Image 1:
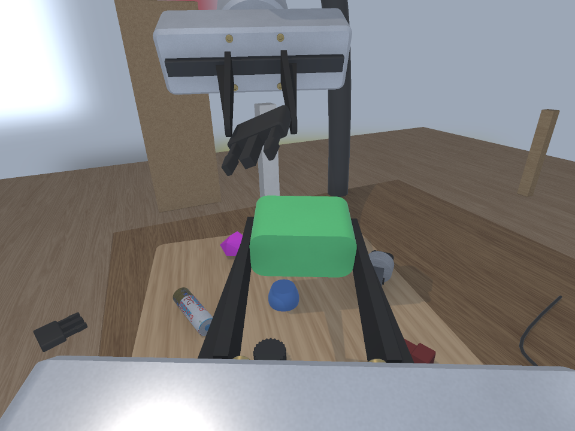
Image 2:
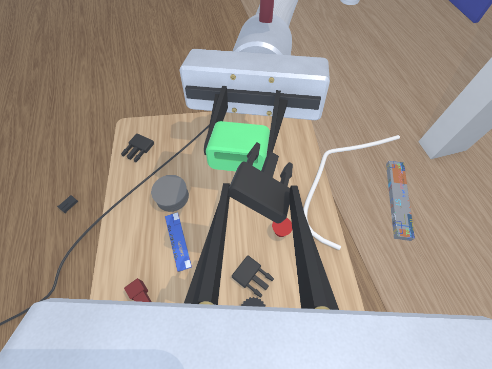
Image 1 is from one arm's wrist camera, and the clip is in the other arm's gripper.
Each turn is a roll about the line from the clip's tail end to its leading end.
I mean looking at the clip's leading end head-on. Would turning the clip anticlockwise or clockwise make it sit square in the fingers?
Clockwise
